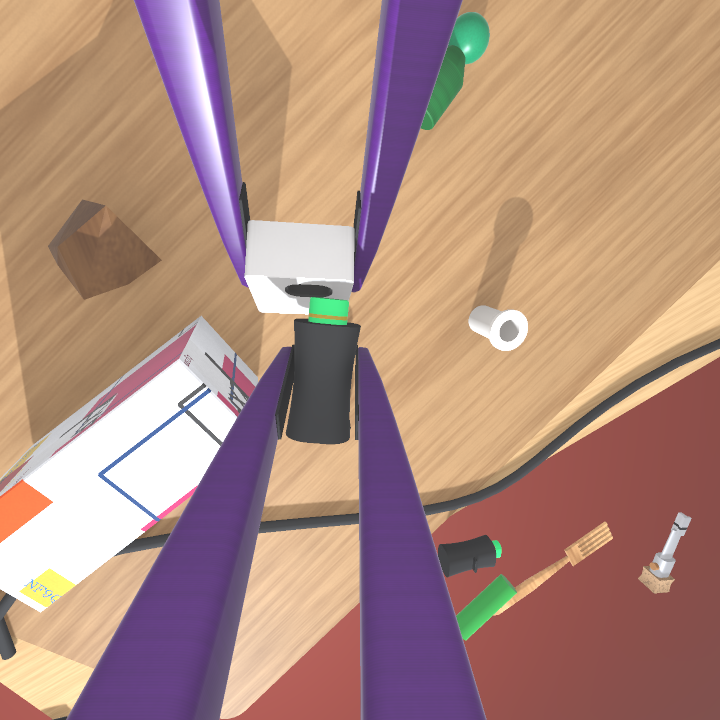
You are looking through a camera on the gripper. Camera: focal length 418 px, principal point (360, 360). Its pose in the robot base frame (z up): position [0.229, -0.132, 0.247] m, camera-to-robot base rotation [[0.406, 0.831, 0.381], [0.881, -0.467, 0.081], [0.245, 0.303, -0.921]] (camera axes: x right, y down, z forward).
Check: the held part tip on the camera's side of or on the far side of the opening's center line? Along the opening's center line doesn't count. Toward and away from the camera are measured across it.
camera's side

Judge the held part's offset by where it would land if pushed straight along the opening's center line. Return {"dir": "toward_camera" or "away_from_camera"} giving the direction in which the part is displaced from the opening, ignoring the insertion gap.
{"dir": "toward_camera"}

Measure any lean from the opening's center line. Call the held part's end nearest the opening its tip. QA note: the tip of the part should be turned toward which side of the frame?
Left

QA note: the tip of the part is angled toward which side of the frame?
Right

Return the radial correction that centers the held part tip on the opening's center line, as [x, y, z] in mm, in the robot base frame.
[-1.5, -5.6, -3.4]

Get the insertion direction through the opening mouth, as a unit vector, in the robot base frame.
[-0.75, 0.48, -0.46]

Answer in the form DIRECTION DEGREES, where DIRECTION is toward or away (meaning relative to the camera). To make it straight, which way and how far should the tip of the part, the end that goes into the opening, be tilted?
away 20

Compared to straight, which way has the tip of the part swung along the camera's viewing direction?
Toward the camera

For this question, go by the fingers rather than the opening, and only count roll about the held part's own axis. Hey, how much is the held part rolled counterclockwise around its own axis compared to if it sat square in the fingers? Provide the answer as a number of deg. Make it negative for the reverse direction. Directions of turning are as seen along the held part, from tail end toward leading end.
-2

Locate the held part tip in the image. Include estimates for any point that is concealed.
(329, 298)

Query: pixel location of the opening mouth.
(308, 291)

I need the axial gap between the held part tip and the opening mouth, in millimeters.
3.0 mm

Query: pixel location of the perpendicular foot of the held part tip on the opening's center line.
(308, 300)

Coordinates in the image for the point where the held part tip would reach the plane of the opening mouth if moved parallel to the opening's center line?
(330, 288)
